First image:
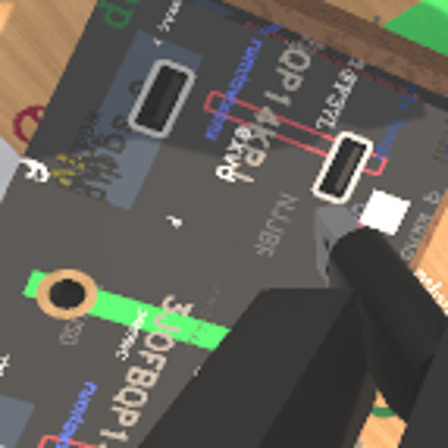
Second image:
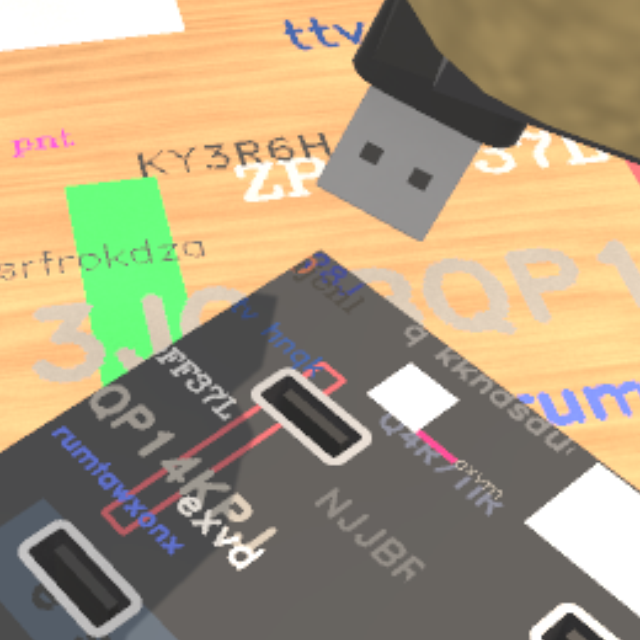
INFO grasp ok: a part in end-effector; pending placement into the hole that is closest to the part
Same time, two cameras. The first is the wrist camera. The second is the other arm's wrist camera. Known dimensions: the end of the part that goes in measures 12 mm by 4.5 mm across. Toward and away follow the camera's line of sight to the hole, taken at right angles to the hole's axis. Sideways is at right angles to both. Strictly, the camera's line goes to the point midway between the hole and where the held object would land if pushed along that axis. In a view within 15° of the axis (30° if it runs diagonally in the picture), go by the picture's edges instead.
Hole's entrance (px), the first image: (342, 168)
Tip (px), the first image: (329, 235)
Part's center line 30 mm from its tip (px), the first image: (405, 343)
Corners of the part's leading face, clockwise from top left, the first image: (313, 208), (342, 201), (344, 261), (316, 269)
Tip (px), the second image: (370, 208)
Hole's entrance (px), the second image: (310, 415)
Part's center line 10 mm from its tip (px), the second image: (420, 123)
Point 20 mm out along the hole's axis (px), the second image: (327, 300)
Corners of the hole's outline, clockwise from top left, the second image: (258, 394), (288, 374), (364, 437), (333, 459)
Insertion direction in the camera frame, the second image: [0.04, 0.69, 0.72]
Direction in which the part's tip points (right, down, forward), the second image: [-0.38, 0.81, 0.45]
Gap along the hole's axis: 33.2 mm
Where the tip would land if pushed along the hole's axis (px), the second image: (336, 413)
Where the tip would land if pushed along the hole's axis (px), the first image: (352, 180)

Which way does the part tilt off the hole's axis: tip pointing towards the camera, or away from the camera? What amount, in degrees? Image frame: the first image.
Towards, 4°

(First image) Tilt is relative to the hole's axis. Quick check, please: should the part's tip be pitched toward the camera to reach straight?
No

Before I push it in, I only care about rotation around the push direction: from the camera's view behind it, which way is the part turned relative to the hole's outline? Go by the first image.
Counterclockwise

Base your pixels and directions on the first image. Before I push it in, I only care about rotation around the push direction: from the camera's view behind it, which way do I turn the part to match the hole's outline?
Clockwise

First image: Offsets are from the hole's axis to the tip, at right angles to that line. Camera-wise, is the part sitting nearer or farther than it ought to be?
farther

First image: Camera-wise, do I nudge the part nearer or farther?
nearer

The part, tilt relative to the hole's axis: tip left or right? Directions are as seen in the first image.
Left

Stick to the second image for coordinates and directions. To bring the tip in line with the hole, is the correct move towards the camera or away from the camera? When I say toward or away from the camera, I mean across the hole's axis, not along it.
Towards
